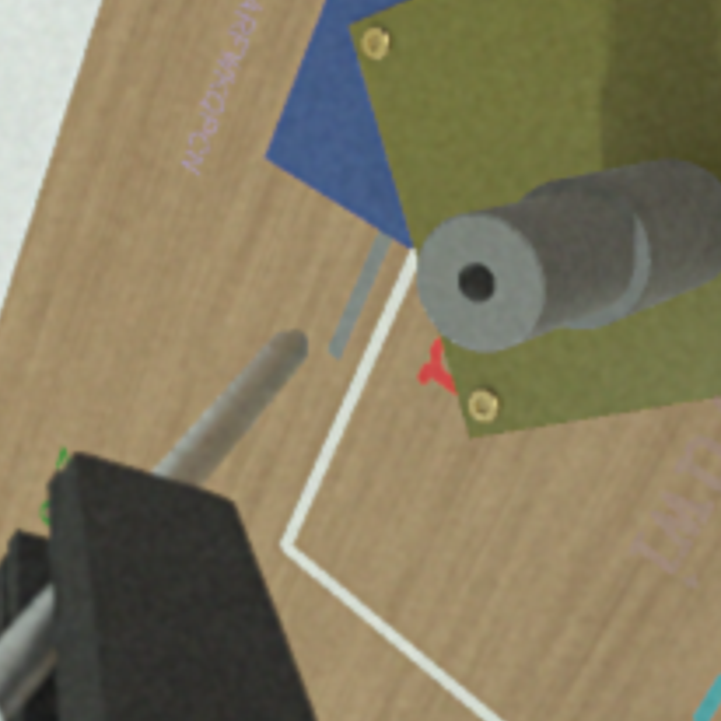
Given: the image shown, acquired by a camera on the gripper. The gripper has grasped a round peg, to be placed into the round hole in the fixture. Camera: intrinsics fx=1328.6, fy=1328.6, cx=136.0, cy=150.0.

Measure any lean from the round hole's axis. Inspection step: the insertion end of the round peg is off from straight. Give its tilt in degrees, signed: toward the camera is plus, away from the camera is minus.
-6°
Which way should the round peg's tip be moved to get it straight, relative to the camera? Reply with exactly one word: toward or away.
toward
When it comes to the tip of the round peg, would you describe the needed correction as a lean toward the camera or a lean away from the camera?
Toward
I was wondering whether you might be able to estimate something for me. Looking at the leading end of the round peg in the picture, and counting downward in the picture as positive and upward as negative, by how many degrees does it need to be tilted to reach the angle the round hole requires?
+18°
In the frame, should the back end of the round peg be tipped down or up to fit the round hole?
up
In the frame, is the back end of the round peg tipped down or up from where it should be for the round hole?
down
